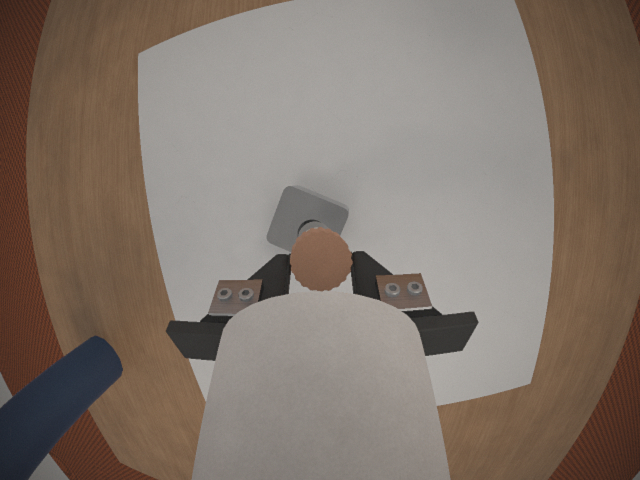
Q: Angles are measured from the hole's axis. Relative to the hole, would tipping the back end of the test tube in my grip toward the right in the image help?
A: No
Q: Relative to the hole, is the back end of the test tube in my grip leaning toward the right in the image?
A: Yes
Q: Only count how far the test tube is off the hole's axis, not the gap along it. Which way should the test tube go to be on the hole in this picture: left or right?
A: left
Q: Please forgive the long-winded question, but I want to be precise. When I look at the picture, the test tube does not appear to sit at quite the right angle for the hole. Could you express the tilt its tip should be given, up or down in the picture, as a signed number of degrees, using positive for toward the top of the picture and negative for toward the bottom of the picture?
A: +2.1°
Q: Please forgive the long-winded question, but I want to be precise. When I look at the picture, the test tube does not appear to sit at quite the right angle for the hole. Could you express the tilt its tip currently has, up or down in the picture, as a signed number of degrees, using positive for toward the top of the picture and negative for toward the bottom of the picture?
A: -2.1°
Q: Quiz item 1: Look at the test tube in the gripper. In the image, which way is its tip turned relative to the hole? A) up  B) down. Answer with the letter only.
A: B
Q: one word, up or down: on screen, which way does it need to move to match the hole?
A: down
